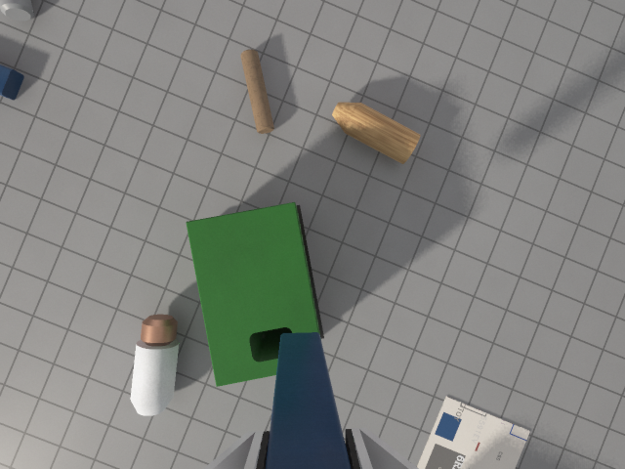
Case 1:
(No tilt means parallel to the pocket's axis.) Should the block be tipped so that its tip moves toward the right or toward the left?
Its tip should move toward the right.
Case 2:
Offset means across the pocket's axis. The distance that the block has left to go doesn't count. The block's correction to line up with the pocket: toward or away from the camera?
Away
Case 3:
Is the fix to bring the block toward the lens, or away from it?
Away from the lens, 6.9 mm.
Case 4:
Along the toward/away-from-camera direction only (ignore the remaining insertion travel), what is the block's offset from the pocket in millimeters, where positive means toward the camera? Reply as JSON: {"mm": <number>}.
{"mm": 6.9}
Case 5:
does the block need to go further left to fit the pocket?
yes
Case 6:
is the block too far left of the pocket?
no
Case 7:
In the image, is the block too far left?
No
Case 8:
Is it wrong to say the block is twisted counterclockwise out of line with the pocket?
Yes
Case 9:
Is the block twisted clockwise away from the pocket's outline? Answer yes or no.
Yes
